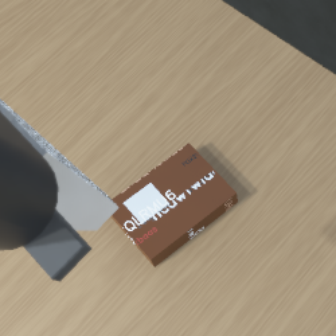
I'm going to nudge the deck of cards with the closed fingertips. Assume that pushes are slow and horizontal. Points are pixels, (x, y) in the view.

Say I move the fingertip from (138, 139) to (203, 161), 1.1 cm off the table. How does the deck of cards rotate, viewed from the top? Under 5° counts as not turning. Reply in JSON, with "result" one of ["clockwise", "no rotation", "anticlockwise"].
{"result": "clockwise"}
